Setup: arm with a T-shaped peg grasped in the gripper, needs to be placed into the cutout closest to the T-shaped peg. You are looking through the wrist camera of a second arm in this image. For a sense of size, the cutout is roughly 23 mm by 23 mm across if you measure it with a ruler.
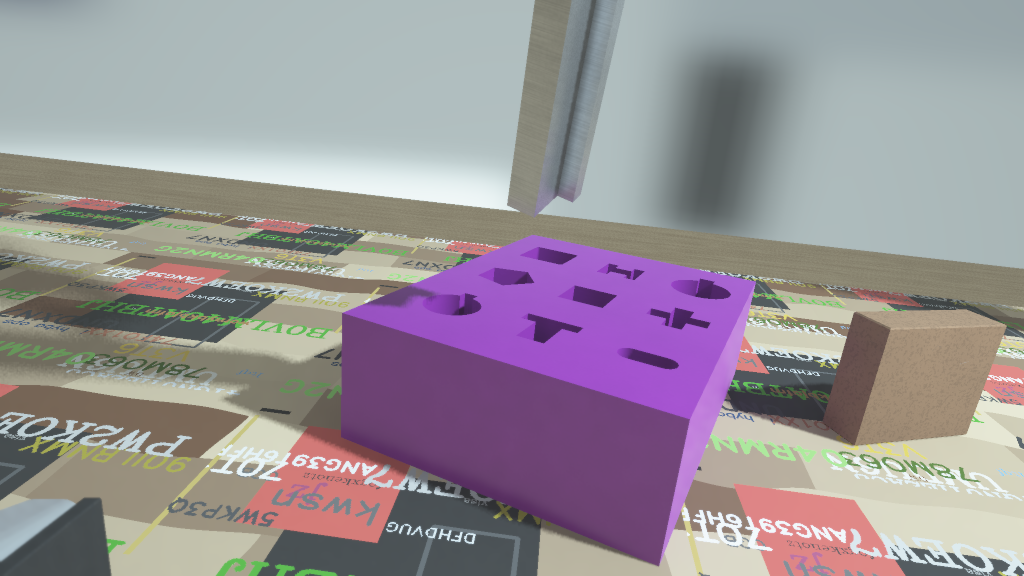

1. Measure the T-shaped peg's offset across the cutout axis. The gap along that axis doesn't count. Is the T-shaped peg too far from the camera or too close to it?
Too far from the camera, by 3.4 mm.

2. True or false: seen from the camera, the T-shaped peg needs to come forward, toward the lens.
True

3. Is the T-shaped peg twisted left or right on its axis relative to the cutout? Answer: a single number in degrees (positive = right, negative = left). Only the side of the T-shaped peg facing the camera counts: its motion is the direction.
-1.9

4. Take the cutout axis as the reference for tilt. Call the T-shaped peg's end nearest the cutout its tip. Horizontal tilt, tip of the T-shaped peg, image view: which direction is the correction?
Right

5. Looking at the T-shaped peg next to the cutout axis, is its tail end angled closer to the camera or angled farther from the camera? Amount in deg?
Closer, 23.3 degrees

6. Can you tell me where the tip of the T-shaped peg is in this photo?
[536, 196]

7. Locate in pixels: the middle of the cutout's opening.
[543, 329]

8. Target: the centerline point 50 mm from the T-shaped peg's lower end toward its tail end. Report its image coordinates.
[561, 54]

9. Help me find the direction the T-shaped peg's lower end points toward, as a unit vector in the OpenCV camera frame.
[-0.12, 0.74, 0.67]

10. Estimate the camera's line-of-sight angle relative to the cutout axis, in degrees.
68.1 degrees

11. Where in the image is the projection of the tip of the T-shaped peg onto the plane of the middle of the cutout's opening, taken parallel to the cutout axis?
[523, 323]

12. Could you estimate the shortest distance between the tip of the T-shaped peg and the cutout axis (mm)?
8.3 mm
